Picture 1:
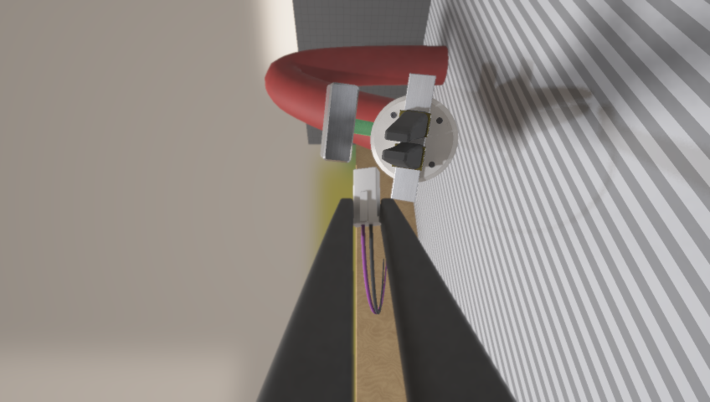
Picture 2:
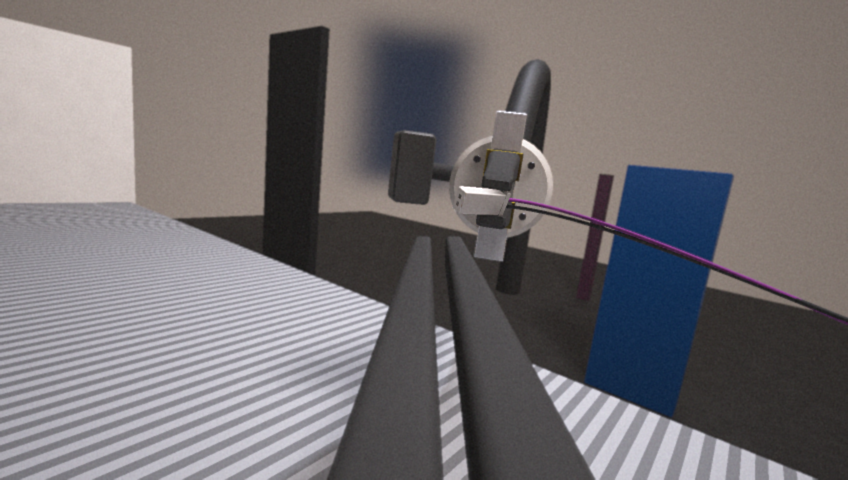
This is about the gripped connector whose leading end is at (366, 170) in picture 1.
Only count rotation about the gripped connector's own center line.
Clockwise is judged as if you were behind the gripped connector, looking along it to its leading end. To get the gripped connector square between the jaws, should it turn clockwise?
Yes
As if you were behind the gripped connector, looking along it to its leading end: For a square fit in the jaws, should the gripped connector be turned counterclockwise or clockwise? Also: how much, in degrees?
18.4° clockwise
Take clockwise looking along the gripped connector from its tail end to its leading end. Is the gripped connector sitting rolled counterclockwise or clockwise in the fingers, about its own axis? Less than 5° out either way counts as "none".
Counterclockwise
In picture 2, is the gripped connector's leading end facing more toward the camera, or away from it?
Toward
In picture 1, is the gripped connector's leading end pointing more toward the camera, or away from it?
Away
